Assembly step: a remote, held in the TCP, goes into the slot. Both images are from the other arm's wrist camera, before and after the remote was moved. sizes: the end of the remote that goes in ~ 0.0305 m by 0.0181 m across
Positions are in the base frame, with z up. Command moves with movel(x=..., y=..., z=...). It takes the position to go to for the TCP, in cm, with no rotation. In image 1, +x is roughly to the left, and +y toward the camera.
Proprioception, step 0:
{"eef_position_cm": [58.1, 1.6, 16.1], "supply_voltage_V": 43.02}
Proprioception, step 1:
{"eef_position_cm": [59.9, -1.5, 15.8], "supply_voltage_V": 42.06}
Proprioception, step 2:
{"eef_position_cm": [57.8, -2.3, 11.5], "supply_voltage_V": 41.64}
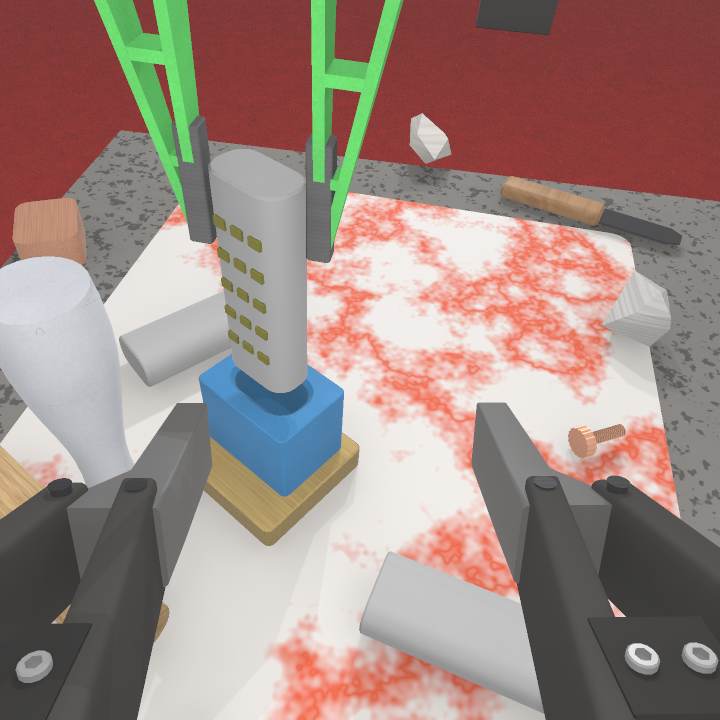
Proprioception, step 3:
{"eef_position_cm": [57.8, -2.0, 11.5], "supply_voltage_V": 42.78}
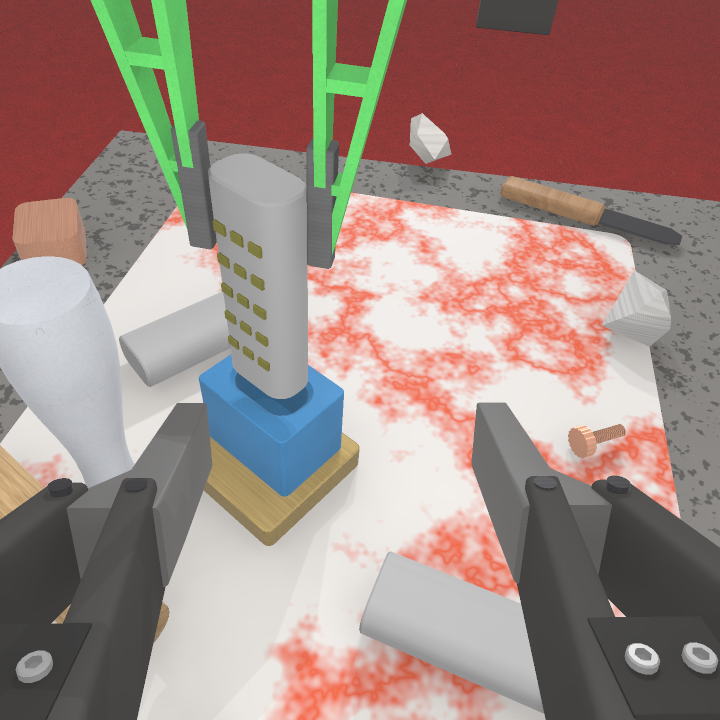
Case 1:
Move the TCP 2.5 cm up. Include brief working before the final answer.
Now at [57.8, -2.0, 11.5]
Move by [0.0, 0.0, 2.5]
x: 57.8 + 0.0 = 57.8
y: -2.0 + 0.0 = -2.0
z: 11.5 + 2.5 = 14.0
So: movel(x=57.8, y=-2.0, z=14.0)
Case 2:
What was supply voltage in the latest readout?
42.78 V
